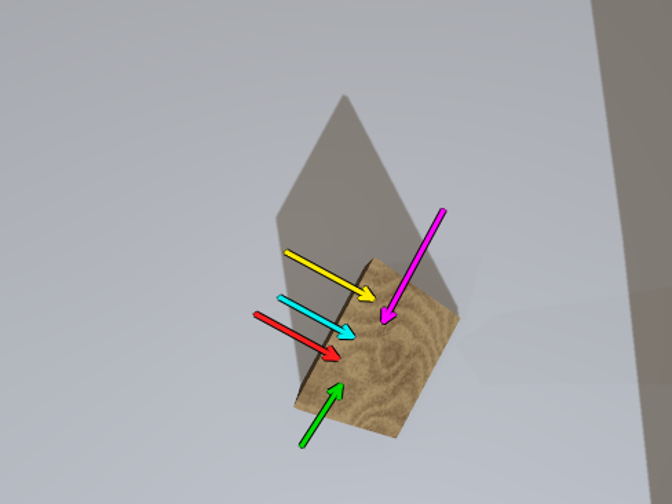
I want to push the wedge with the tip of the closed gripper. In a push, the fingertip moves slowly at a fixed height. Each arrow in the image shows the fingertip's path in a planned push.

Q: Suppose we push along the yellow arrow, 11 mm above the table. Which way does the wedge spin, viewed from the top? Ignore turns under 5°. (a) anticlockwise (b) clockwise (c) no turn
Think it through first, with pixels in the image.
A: The push goes from [286, 252] to [372, 298].
In the image, it goes mostly right.
The center of mass is at [369, 347].
The push's line passes above the center of mass.
Pushing right, above the center of mass, turns it clockwise.
Answer: b
